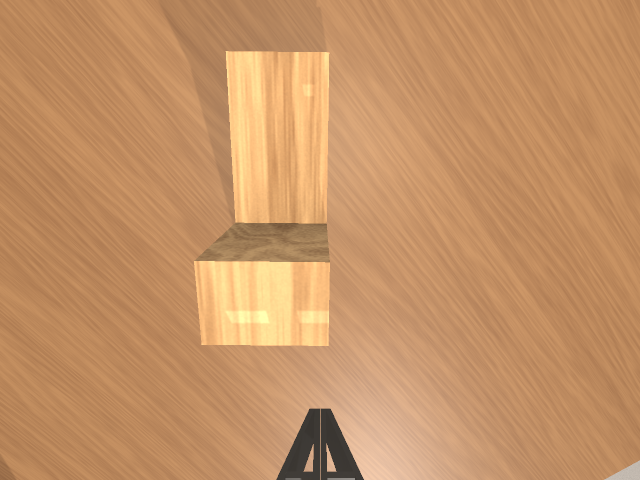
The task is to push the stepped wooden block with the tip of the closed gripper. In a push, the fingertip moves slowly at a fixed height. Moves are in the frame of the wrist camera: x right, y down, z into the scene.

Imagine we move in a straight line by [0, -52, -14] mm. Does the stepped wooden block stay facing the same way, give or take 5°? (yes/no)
no
